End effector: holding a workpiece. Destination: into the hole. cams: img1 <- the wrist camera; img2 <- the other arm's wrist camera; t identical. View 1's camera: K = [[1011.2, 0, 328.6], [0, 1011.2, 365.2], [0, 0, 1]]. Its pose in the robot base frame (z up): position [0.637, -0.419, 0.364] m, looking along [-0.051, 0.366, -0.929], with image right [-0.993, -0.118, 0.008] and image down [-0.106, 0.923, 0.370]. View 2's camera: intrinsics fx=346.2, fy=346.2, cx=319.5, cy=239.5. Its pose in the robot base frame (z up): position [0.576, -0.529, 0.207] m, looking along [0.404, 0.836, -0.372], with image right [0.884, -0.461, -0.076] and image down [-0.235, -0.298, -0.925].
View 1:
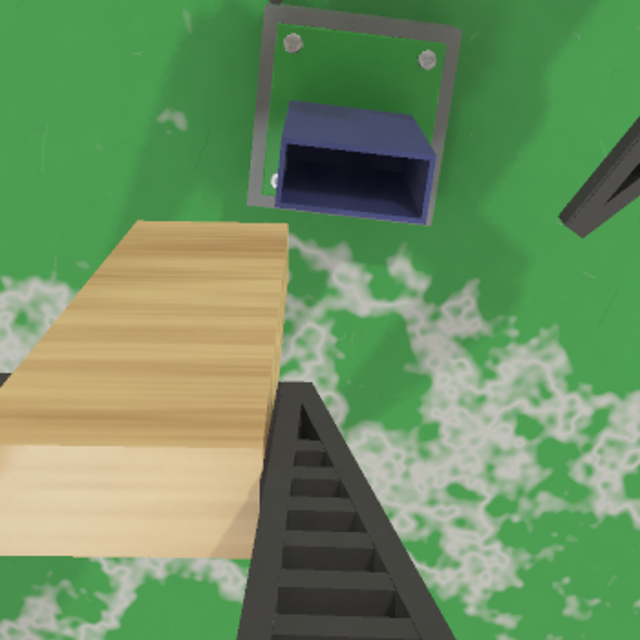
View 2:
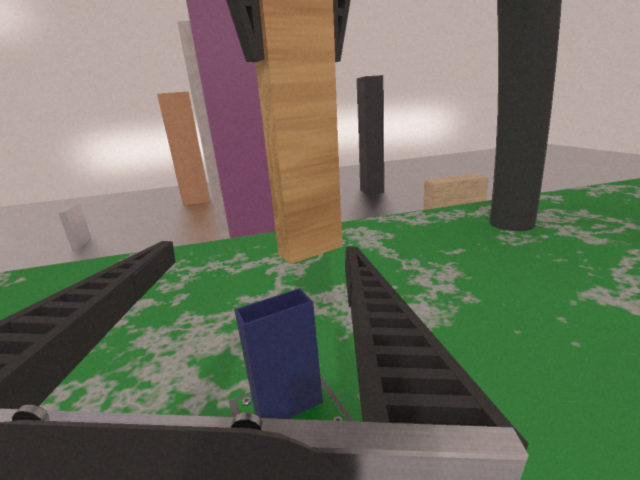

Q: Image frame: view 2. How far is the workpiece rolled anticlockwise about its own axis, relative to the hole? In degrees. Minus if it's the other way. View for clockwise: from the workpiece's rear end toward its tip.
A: +5.4

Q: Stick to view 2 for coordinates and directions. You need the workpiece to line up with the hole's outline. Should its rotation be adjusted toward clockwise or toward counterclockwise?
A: It should be adjusted toward clockwise.

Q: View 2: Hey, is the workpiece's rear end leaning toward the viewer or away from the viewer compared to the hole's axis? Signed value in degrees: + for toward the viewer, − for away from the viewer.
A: +2.1

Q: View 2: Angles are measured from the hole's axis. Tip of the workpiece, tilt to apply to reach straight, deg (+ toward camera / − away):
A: 2.1°

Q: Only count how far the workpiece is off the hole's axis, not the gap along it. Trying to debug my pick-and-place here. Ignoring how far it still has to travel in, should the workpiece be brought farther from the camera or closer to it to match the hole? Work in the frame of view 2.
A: Closer

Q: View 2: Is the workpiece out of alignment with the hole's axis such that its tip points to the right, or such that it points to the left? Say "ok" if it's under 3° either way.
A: ok

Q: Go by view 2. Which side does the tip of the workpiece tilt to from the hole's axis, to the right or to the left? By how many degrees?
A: 0.6° left

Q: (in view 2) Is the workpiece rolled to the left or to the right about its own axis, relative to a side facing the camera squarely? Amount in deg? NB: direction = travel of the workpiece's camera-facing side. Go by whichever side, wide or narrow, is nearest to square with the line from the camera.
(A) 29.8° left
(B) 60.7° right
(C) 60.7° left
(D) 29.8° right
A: D
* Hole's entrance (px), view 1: (354, 181)
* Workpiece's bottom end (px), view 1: (213, 252)
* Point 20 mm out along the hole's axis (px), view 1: (357, 198)
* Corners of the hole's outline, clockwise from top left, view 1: (286, 143), (430, 160), (421, 218), (280, 202)
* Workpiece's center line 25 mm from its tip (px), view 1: (202, 278)
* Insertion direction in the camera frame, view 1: [-0.01, -0.37, 0.93]
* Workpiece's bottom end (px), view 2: (310, 250)
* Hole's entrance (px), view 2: (273, 305)
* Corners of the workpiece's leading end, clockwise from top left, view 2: (278, 255), (328, 238), (342, 246), (290, 264)
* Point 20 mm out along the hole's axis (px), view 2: (269, 273)
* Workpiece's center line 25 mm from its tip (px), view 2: (307, 212)
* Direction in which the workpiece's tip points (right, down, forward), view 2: [0.06, 0.91, 0.40]
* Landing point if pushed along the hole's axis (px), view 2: (313, 275)
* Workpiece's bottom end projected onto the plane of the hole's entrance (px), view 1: (219, 234)

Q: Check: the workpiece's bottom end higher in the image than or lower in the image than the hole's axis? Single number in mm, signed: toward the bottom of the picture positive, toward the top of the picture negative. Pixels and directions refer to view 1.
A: +14
